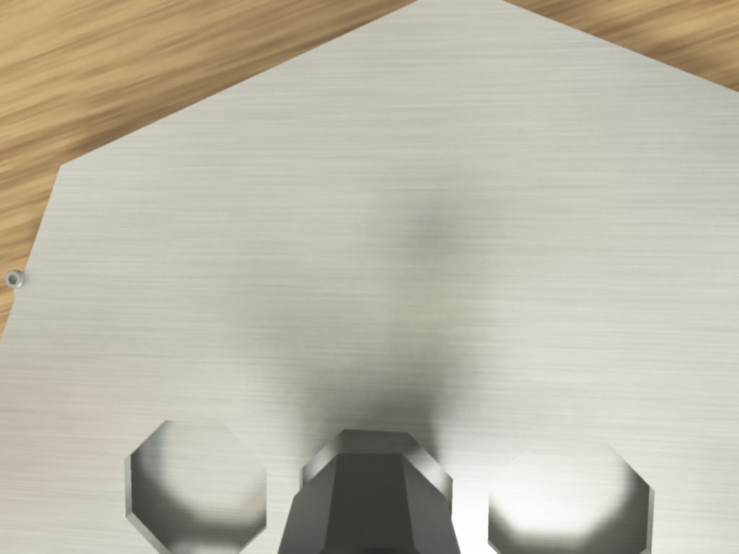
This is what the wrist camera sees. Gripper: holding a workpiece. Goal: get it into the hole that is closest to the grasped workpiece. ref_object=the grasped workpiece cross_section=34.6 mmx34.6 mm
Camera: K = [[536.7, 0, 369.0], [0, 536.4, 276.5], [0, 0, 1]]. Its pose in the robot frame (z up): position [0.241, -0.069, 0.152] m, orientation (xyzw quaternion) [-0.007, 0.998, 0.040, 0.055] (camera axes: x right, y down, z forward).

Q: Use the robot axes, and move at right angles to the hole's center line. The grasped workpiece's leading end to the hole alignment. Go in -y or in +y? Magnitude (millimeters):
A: -y, 0.2 mm

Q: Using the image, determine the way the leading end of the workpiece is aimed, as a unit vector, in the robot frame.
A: [0.11, 0.00, -0.99]

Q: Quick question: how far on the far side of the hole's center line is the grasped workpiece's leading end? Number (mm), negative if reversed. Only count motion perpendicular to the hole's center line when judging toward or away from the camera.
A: 0.3

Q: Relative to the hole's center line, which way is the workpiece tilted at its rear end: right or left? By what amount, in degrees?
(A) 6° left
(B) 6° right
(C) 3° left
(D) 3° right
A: B

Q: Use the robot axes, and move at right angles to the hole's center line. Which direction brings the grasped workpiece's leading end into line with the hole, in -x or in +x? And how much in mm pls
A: -x, 0.4 mm

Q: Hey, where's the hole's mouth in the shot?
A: [374, 505]

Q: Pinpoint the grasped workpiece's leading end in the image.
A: [369, 523]

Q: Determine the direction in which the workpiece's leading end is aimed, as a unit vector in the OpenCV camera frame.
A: [0.00, -0.08, 1.00]

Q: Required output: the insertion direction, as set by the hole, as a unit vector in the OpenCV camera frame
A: [0.11, -0.08, 0.99]

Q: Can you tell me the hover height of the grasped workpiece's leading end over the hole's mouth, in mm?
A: 8.1 mm

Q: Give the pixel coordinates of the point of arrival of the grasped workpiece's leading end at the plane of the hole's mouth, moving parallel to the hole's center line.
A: [373, 506]

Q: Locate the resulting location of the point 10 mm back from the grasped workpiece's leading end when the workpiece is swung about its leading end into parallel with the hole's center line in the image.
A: [364, 548]

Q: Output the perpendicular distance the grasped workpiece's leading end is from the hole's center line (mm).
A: 0.5 mm
